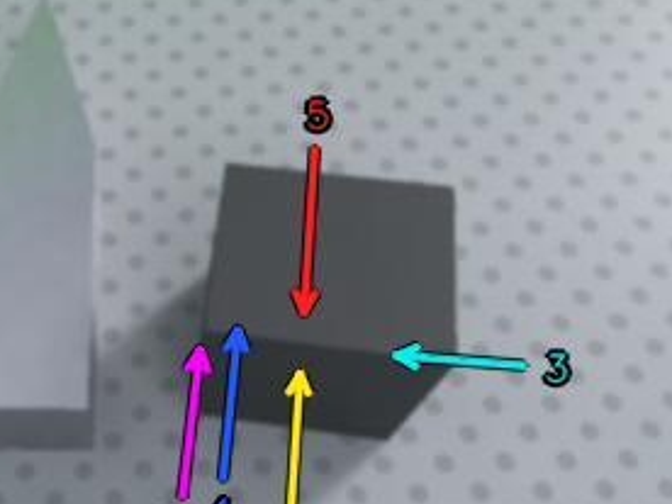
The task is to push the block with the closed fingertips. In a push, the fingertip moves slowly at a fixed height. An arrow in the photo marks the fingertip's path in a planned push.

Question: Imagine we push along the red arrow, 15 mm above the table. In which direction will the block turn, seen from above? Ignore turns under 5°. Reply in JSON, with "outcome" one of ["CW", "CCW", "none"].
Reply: {"outcome": "none"}
